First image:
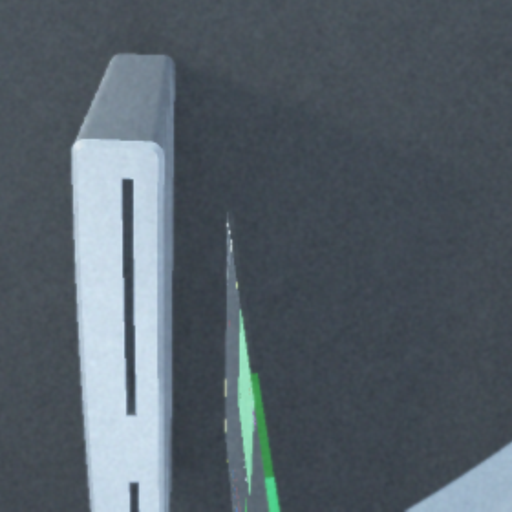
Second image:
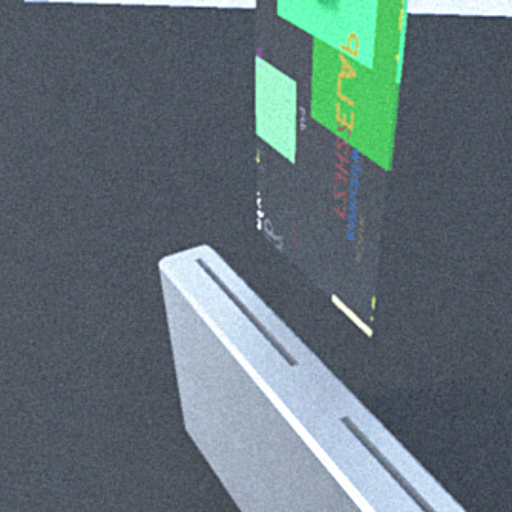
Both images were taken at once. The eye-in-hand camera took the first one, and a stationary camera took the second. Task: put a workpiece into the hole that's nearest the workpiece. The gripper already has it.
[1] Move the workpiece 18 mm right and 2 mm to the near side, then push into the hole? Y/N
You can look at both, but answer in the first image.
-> No. That move goes the wrong way. Swing the workpiece's tail end 4° to the near side, pivoting on its tip. Move the workpiece 18 mm left and 2 mm to the near side. Then push it straight in.
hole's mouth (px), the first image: (129, 309)
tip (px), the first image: (228, 333)
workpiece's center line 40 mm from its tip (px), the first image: (247, 495)
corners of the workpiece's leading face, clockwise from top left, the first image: (226, 217), (232, 217), (229, 425), (225, 426)
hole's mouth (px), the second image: (241, 307)
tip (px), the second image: (311, 278)
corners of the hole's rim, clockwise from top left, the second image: (194, 260), (201, 258), (298, 363), (290, 365)
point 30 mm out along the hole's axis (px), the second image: (231, 197)
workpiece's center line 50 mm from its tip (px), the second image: (318, 82)
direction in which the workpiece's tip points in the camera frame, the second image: [0.04, 0.74, 0.67]
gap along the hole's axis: 3 mm
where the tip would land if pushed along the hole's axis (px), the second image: (311, 290)
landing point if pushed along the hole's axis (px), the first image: (228, 323)
